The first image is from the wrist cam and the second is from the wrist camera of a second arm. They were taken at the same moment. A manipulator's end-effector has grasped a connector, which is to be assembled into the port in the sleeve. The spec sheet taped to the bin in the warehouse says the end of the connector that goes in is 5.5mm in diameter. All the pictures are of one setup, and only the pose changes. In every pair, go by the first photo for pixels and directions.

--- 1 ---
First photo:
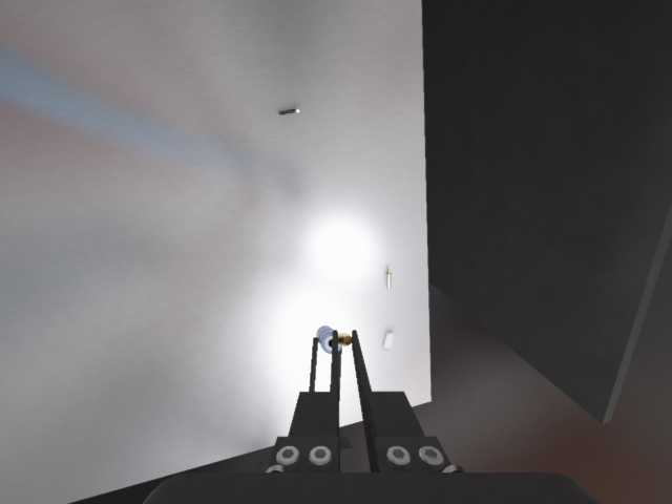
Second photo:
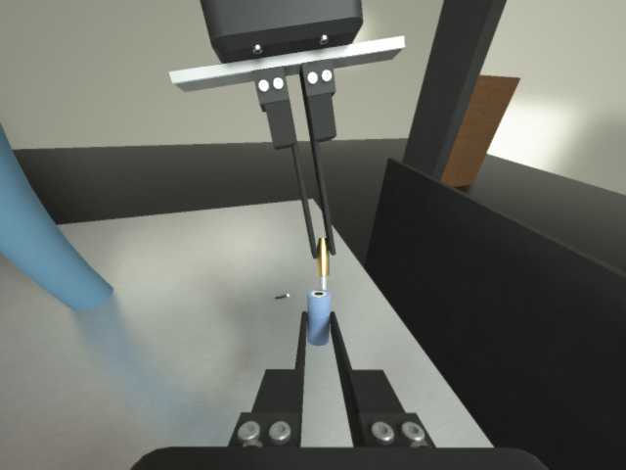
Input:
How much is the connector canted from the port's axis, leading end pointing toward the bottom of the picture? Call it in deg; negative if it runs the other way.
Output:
+10.0
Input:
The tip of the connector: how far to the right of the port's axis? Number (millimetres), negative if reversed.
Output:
+3.8
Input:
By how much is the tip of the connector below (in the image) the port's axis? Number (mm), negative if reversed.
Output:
-3.6
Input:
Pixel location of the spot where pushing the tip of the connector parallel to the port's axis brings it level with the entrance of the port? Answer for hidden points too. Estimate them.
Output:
[336, 338]
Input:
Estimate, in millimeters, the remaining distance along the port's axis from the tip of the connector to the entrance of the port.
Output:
1.5 mm

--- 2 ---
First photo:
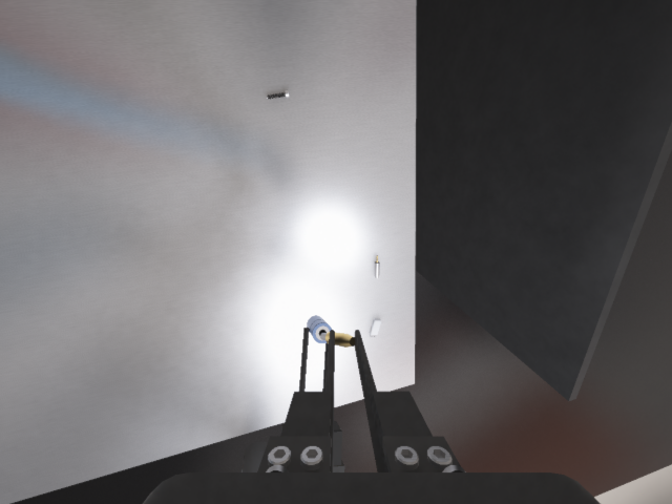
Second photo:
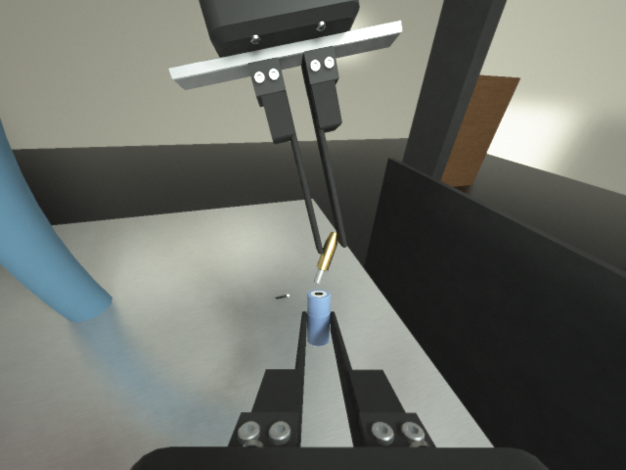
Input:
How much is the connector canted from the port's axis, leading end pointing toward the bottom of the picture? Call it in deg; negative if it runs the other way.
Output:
+7.0
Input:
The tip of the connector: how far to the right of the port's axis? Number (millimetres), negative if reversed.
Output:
-1.5
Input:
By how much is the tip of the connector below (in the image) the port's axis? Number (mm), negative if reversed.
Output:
+0.4
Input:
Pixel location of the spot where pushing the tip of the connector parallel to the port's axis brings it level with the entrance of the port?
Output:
[320, 333]
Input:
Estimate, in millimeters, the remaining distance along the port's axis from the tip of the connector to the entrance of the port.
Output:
8.0 mm

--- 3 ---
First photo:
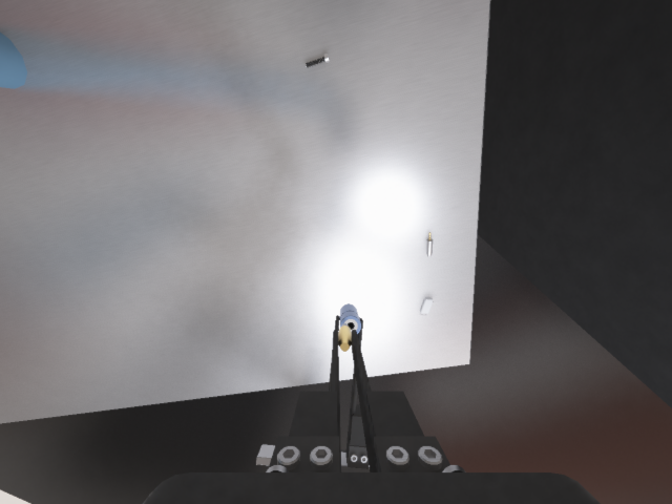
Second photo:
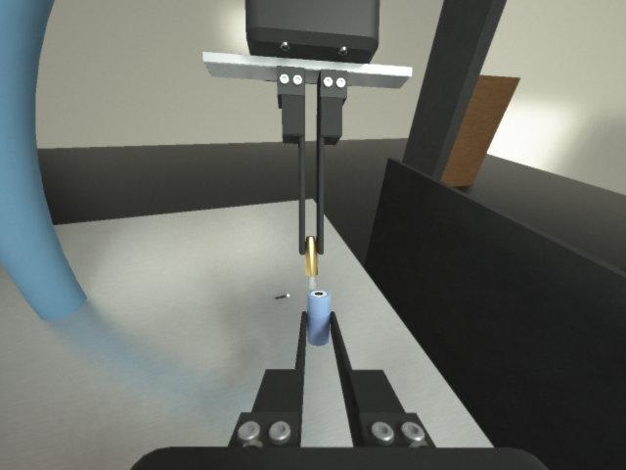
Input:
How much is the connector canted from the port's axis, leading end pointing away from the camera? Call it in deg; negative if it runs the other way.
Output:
+1.3
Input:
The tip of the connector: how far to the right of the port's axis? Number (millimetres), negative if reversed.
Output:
-4.7
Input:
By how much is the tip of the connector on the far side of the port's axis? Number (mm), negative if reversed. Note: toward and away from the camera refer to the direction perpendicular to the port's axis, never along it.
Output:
-1.5
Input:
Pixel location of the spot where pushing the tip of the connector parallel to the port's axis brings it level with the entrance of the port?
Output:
[344, 324]
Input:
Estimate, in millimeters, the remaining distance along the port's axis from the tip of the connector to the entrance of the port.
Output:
3.3 mm

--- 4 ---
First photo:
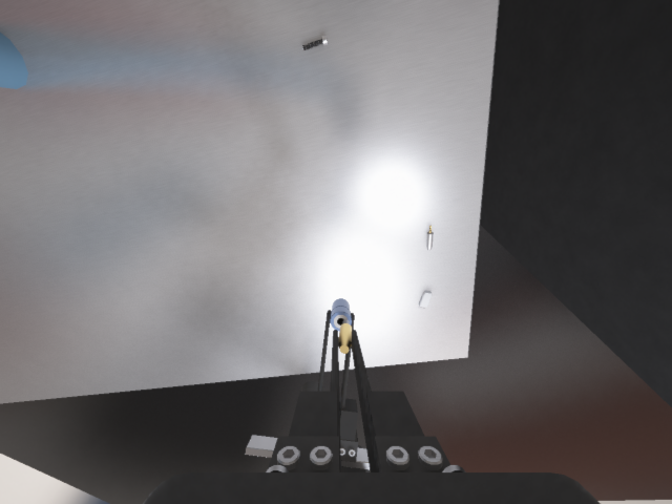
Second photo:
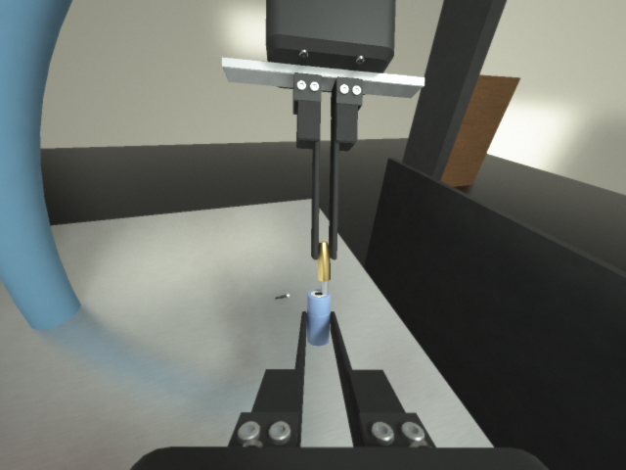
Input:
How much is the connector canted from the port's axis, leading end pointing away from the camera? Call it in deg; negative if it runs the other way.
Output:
-4.1
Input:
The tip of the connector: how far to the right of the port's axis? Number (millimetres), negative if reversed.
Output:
+4.3
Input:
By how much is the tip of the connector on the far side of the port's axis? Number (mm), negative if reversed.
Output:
+0.4
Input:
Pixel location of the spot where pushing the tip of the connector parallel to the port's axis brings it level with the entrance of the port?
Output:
[346, 322]
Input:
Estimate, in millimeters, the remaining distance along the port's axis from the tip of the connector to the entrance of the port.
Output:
0.5 mm

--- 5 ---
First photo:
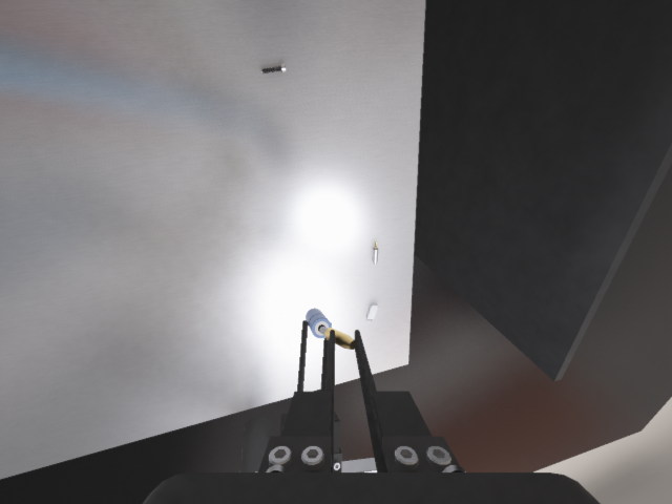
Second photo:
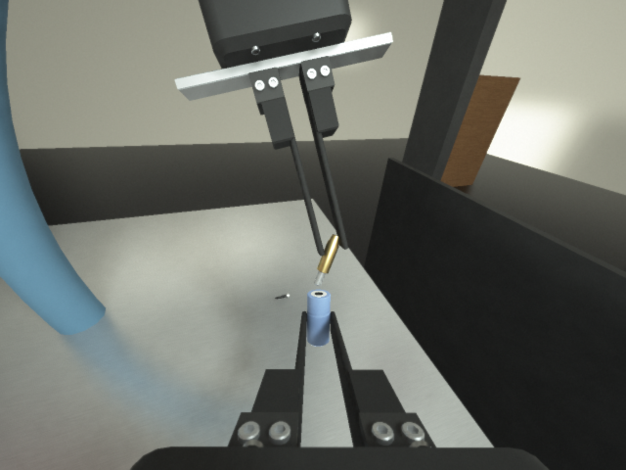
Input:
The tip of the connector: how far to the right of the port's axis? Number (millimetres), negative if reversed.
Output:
-1.1
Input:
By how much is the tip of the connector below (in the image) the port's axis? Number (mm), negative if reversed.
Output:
-1.1
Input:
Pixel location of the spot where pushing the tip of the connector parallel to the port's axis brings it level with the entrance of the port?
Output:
[320, 327]
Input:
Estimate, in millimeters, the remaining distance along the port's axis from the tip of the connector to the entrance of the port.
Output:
6.3 mm
